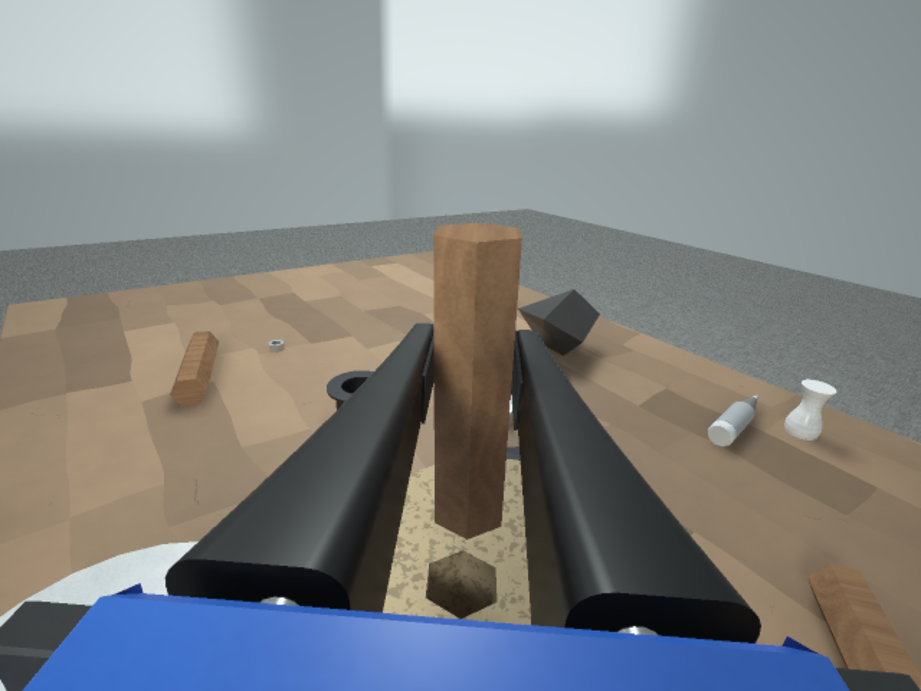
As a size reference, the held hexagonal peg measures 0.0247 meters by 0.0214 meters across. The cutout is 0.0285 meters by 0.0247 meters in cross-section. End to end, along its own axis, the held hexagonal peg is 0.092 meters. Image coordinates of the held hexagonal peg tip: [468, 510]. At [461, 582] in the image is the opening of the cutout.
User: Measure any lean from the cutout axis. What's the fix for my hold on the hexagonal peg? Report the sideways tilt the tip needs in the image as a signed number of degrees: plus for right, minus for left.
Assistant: -2°
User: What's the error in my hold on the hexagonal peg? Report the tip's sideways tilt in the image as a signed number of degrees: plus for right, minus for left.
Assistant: 2°
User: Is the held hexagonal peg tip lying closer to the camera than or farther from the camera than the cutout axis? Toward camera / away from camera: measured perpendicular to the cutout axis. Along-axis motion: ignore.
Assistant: Farther
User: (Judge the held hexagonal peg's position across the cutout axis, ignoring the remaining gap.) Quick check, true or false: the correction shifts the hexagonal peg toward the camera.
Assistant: True
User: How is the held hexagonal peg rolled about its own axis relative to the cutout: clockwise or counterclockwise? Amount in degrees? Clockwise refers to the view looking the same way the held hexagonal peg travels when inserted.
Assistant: 1° clockwise
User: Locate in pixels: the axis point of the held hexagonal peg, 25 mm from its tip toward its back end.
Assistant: [470, 448]
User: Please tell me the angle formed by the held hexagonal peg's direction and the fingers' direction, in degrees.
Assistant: 90
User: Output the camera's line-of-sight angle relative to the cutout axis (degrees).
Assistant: 39
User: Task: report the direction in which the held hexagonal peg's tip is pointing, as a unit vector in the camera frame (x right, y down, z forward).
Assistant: [-0.02, 0.91, 0.41]
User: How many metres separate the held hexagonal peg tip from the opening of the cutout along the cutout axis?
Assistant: 0.0322 m
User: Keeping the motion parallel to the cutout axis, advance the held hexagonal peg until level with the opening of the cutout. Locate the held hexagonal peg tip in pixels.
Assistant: [463, 579]
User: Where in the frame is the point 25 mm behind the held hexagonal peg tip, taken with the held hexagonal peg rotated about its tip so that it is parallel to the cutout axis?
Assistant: [473, 448]
